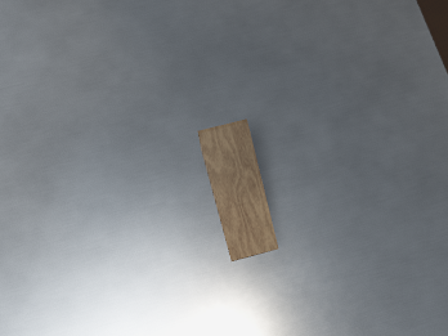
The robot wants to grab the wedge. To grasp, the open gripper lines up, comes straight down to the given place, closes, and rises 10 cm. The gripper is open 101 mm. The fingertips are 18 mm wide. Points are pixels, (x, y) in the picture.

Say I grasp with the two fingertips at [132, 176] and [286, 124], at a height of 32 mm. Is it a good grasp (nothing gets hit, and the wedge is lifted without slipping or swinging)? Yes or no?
No
